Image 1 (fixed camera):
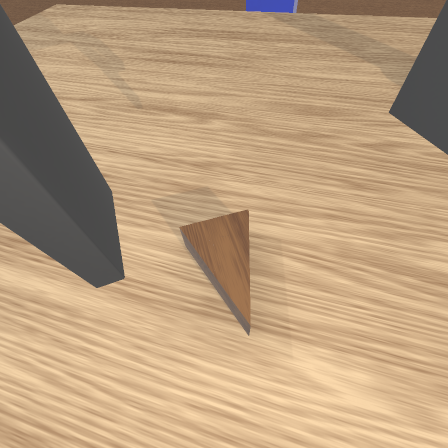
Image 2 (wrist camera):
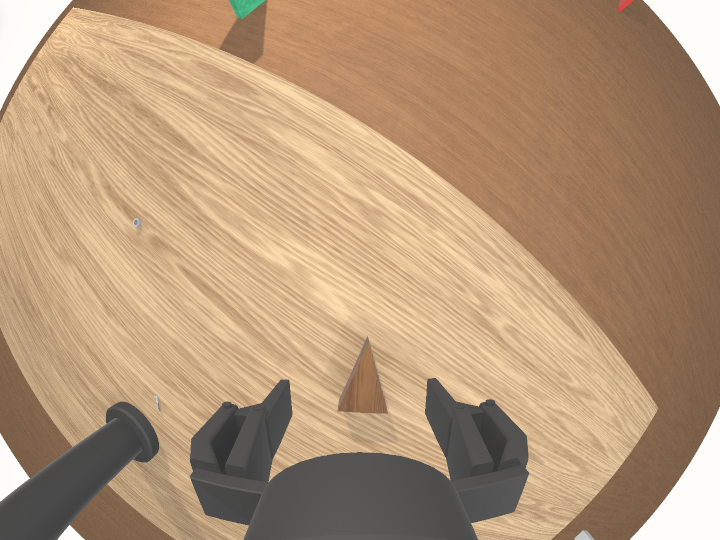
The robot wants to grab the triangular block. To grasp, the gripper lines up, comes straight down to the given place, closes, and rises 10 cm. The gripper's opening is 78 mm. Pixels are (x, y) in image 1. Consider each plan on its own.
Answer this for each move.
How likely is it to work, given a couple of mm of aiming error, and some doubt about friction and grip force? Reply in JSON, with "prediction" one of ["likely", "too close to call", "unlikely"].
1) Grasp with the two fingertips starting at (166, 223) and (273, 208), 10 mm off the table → {"prediction": "too close to call"}
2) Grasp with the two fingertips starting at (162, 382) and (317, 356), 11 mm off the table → {"prediction": "unlikely"}
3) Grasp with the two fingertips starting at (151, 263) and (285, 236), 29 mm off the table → {"prediction": "unlikely"}
